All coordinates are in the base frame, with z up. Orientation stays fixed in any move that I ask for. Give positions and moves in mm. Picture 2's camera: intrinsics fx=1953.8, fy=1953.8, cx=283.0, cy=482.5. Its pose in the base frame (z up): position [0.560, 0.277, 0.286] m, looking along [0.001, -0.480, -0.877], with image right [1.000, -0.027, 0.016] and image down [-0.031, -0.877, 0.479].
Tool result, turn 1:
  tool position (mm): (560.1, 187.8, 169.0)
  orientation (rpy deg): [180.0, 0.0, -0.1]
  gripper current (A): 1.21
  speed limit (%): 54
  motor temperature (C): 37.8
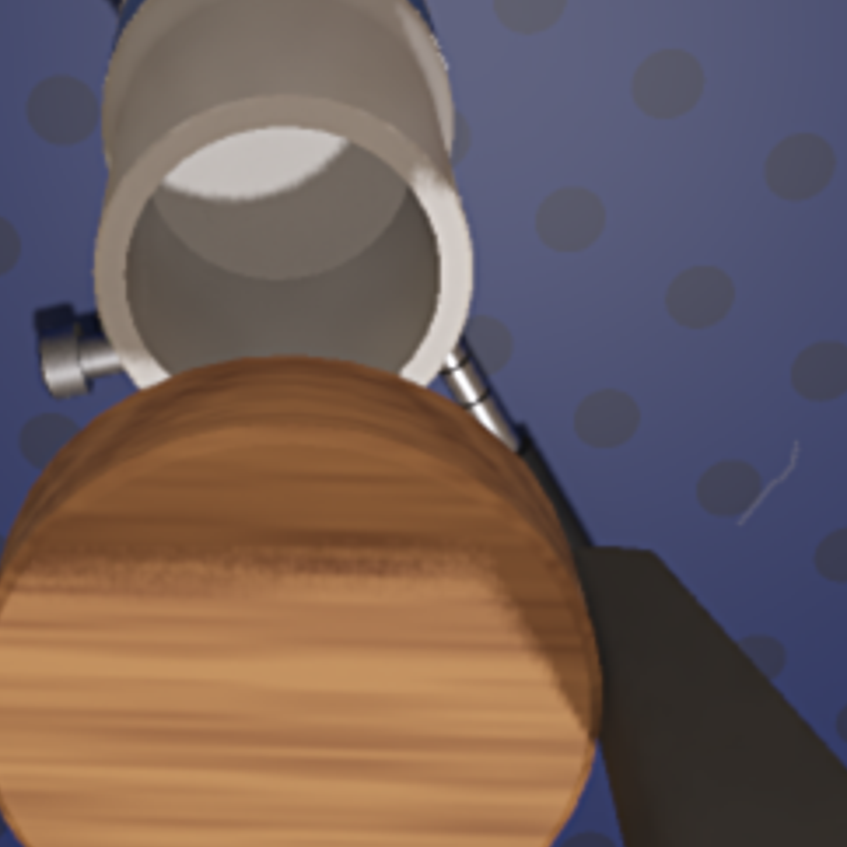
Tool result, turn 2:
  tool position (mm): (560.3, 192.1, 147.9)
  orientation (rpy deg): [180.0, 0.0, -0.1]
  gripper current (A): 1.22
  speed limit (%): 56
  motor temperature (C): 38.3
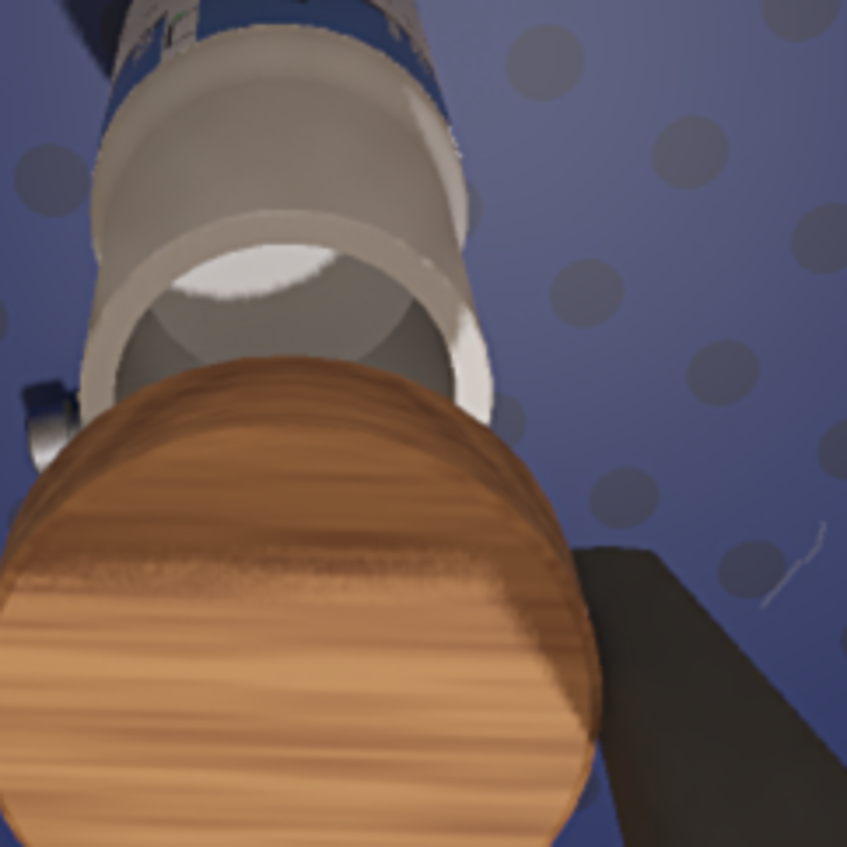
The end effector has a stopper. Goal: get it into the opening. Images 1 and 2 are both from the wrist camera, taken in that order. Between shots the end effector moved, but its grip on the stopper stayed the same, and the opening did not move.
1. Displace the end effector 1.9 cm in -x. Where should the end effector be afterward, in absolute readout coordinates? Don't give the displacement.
(541.3, 192.1, 147.9)
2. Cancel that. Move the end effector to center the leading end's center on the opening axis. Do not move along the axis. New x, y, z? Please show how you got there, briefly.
Now at (560.3, 192.1, 147.9)
Move by (0.1, 1.7, 0.0)
x: 560.3 + 0.1 = 560.4
y: 192.1 + 1.7 = 193.8
z: 147.9 + 0.0 = 147.9
=> (560.4, 193.8, 147.9)
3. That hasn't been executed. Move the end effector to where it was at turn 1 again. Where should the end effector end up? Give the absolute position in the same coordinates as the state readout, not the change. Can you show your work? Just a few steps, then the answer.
Now at (560.3, 192.1, 147.9)
Move by (-0.2, -4.3, 21.1)
x: 560.3 - 0.2 = 560.1
y: 192.1 - 4.3 = 187.8
z: 147.9 + 21.1 = 169.0
=> (560.1, 187.8, 169.0)
